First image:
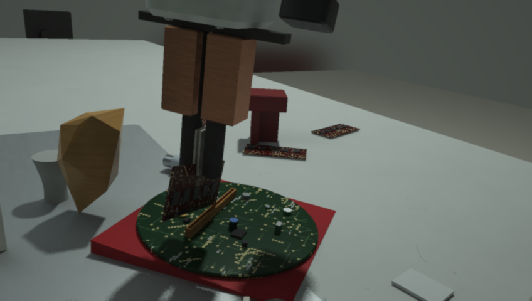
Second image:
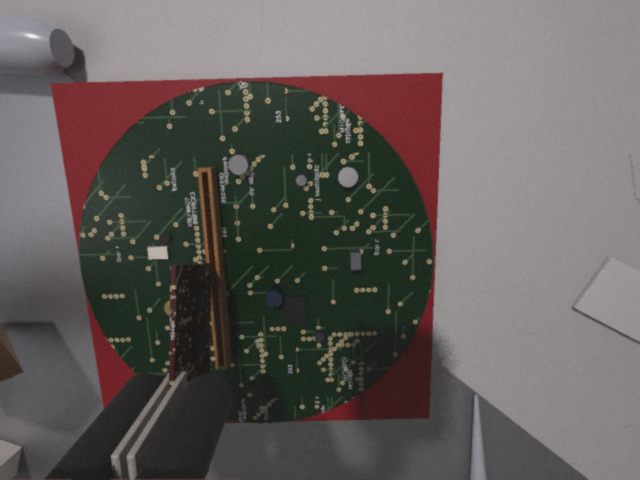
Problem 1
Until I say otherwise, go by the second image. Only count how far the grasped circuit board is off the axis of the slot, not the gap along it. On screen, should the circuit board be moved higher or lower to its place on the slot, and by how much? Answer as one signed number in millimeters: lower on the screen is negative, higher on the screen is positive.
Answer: +32.4 mm
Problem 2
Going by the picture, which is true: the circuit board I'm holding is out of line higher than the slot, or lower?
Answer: lower
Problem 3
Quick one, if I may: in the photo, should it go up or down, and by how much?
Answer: Up, 32.4 mm
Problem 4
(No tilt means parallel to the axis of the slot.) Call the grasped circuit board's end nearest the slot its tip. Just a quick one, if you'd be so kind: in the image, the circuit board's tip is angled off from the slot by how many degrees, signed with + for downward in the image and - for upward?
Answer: +15°
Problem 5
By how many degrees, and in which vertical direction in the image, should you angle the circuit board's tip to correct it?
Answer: 15° up
